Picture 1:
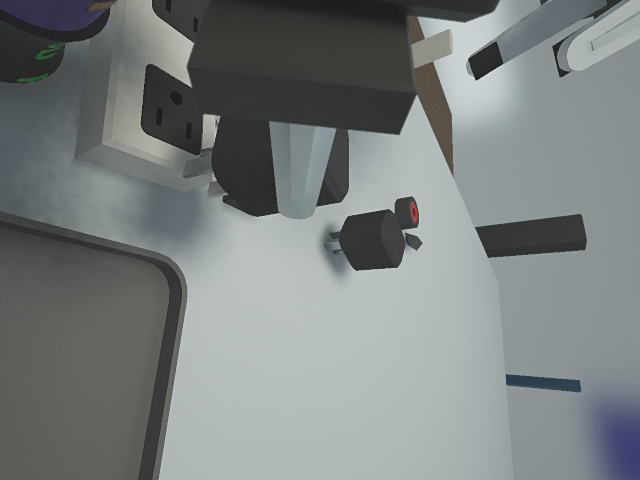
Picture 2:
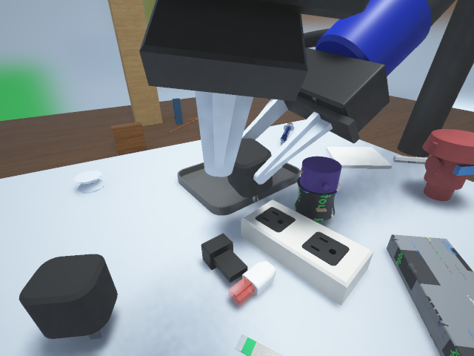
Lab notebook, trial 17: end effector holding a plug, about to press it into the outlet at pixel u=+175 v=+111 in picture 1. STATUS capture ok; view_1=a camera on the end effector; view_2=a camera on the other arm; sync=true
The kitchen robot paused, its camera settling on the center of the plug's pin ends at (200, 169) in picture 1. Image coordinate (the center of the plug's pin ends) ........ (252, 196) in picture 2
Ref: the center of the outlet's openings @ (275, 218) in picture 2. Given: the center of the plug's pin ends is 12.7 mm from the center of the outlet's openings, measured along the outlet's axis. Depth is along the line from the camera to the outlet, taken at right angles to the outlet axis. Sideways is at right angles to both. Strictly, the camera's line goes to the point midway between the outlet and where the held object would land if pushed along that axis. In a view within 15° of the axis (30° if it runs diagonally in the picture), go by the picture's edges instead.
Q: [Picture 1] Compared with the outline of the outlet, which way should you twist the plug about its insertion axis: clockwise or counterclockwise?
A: Twist it counterclockwise.
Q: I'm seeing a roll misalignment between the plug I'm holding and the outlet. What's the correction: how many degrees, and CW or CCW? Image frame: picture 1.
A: 15° CCW
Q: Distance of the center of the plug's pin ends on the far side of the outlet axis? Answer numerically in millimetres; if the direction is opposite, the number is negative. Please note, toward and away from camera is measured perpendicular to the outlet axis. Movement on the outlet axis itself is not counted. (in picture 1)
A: -14
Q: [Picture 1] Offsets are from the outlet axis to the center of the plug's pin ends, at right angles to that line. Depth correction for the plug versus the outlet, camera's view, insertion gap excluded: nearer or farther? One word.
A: farther
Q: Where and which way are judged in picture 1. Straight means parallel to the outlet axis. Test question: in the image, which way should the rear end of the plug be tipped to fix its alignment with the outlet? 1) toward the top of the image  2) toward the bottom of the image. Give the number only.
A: 1
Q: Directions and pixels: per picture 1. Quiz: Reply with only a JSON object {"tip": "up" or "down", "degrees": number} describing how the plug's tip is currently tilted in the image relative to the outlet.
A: {"tip": "up", "degrees": 6}
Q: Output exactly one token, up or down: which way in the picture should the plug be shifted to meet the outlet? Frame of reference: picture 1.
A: up
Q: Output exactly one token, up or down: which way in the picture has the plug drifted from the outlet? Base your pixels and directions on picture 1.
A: down
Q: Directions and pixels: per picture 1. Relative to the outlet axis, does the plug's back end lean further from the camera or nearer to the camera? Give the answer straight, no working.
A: further
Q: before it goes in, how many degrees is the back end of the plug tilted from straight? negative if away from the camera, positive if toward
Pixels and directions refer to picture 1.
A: -11°
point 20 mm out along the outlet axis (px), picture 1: (210, 94)
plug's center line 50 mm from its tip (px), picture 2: (246, 152)
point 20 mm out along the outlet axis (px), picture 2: (276, 200)
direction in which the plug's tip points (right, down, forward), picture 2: [0.13, 0.76, 0.64]
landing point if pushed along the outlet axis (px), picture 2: (251, 208)
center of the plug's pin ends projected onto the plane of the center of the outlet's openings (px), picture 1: (178, 176)
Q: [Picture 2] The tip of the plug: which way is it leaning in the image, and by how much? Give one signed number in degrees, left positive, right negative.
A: -5°
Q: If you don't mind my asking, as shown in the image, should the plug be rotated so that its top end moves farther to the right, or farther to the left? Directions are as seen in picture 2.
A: Its top end should move 5° farther to the right.
